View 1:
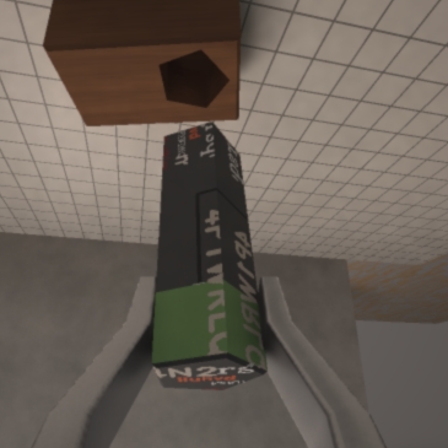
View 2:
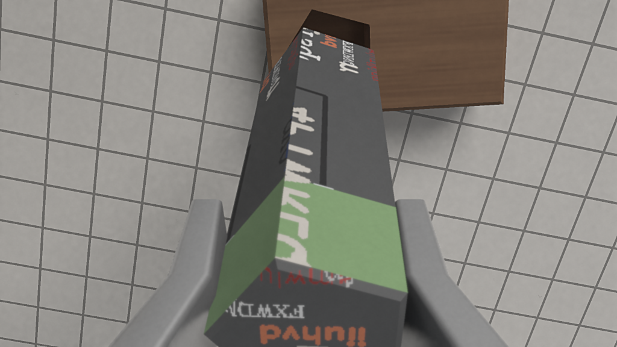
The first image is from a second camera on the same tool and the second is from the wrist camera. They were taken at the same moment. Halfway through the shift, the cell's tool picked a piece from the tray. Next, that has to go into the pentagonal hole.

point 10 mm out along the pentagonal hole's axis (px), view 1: [192, 96]
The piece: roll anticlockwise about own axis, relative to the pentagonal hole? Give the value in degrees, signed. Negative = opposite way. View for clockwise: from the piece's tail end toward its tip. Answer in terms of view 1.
-4
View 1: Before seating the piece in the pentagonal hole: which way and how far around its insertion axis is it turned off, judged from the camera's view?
clockwise 4°
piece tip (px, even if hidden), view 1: [199, 153]
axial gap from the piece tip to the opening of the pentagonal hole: 46 mm
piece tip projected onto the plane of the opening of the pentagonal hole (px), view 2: [320, 57]
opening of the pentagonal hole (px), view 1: [192, 82]
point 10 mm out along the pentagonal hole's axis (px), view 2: [330, 61]
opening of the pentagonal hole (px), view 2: [330, 57]
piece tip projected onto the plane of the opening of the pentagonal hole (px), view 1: [200, 81]
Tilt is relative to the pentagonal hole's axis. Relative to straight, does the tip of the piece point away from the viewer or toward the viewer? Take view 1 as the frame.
away
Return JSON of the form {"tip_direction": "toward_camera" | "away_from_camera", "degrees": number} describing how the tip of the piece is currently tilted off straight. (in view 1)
{"tip_direction": "away_from_camera", "degrees": 13}
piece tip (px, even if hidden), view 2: [322, 81]
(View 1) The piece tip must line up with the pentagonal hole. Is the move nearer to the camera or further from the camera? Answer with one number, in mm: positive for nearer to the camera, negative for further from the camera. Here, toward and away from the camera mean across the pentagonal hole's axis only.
0
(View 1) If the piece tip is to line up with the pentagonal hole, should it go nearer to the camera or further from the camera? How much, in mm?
0 mm
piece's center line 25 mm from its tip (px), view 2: [321, 119]
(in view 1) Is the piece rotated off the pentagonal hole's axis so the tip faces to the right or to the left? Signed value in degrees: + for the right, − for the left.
-1
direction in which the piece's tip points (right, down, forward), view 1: [-0.04, -0.83, 0.56]
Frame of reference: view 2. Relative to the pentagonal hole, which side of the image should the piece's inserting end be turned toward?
Left
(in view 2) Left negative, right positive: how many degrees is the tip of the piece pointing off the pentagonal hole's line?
2°
